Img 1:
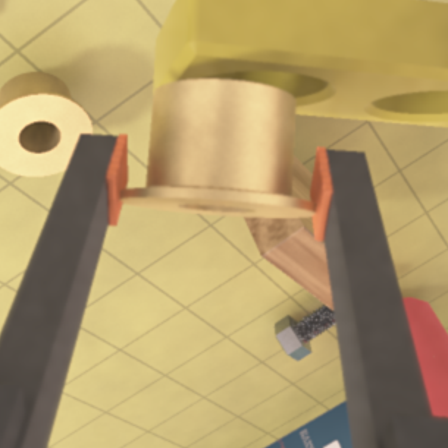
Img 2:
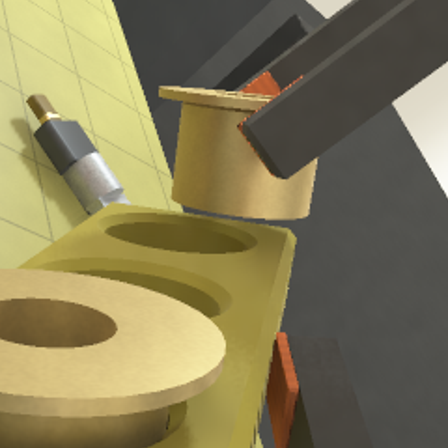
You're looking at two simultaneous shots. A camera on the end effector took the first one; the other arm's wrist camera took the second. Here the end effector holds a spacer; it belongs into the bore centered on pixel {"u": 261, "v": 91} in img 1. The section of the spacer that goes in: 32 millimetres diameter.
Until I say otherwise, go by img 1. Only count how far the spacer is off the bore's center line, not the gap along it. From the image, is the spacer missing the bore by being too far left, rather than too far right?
Yes

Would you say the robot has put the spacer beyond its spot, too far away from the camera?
No

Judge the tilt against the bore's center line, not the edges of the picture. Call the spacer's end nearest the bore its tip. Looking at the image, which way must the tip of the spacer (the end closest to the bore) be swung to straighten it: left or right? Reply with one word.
left

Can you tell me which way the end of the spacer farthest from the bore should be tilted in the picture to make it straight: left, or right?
Right
